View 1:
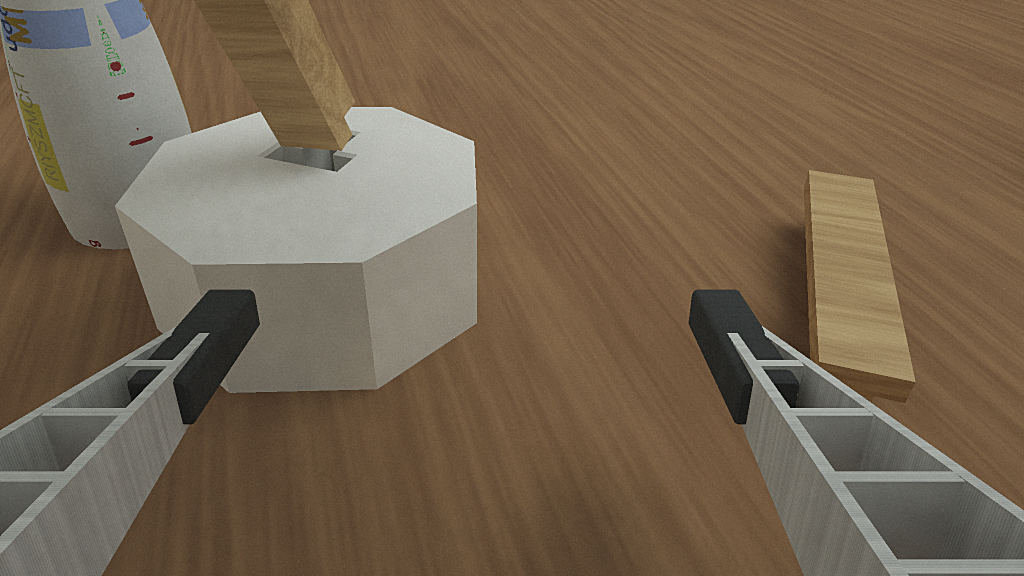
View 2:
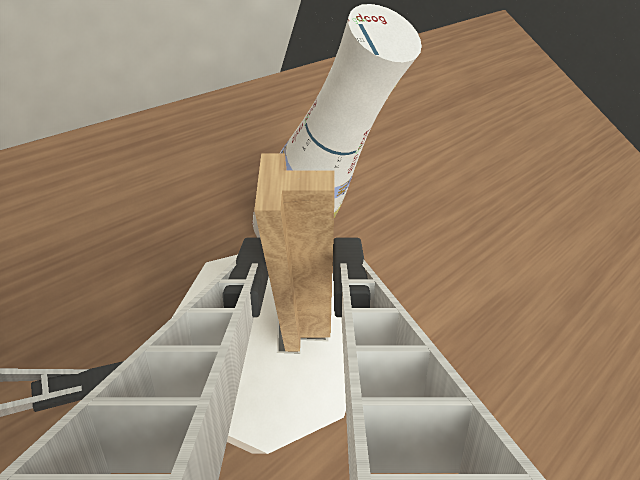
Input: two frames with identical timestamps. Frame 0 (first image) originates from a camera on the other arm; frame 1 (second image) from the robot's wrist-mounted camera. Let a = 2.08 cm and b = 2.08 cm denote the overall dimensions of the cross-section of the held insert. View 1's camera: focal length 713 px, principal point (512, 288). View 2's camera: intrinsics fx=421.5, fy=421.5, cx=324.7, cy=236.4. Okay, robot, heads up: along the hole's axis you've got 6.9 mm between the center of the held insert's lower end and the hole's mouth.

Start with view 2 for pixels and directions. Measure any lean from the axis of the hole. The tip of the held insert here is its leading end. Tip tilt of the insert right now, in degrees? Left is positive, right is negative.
-18°

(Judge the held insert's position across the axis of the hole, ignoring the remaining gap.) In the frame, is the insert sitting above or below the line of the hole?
Below

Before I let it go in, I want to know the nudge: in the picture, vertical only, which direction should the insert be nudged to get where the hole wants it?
Up

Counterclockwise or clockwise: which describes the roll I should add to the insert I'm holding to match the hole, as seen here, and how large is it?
Counterclockwise, 2°.

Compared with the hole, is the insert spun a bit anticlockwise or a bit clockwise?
clockwise

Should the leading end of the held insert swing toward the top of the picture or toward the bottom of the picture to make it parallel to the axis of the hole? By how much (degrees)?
Up, 8 degrees

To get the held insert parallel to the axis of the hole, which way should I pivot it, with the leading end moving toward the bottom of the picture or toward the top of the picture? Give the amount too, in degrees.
Up, 8 degrees

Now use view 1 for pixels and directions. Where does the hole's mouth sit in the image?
(320, 145)

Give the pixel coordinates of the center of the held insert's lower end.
(328, 124)

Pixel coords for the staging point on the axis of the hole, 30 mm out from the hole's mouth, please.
(305, 42)

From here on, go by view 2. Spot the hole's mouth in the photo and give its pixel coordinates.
(303, 327)

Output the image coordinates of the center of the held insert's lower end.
(308, 330)

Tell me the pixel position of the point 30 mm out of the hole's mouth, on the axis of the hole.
(322, 310)

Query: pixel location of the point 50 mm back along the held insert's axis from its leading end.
(304, 278)

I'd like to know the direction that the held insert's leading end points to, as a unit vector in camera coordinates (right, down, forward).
[0.00, 0.57, 0.82]

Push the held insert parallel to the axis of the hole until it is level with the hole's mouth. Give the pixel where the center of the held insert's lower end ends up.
(304, 333)

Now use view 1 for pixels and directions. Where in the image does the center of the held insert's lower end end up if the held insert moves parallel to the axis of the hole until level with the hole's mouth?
(331, 146)
